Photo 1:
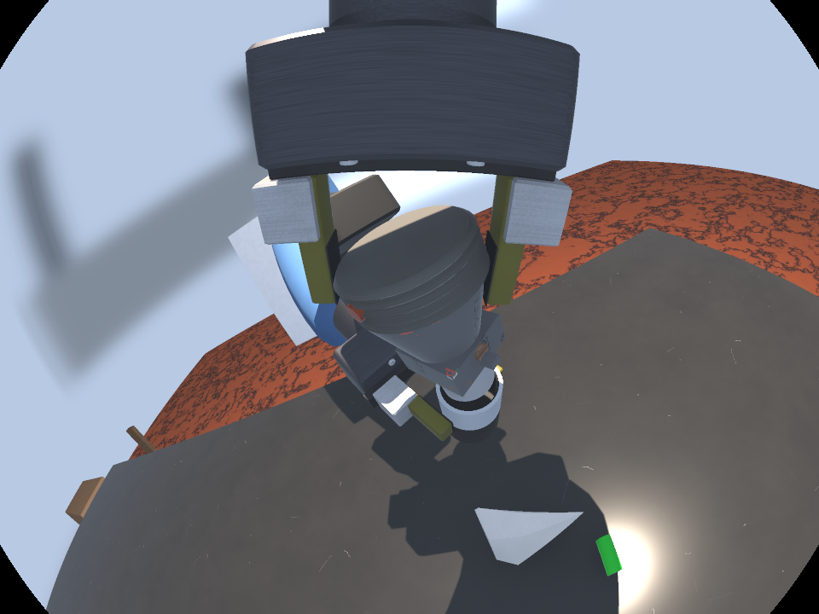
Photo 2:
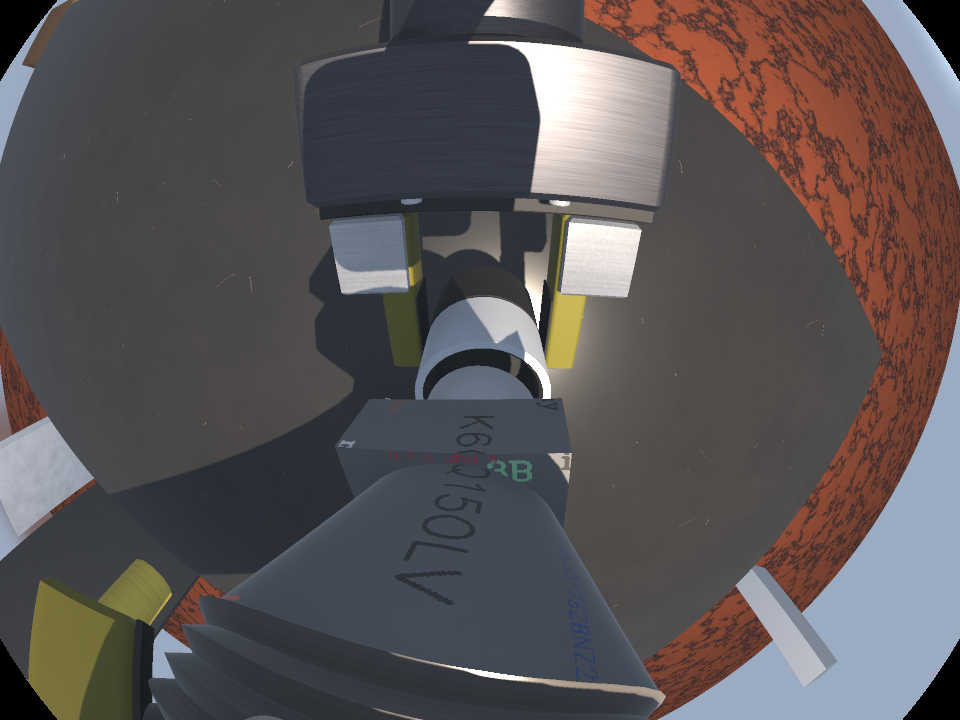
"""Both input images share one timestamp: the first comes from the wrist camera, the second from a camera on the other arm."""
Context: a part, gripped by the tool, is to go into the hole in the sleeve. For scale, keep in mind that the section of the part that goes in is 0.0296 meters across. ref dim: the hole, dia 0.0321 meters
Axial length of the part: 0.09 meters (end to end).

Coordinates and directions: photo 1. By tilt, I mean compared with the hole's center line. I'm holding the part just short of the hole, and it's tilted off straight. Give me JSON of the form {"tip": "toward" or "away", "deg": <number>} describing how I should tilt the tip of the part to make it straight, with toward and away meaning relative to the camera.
{"tip": "away", "deg": 5}
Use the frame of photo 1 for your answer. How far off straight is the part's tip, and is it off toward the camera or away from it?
5°, toward the camera
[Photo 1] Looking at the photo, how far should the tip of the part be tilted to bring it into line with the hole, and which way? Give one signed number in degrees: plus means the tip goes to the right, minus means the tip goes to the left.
-13°
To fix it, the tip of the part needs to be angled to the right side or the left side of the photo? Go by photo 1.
It needs to be angled to the left side.
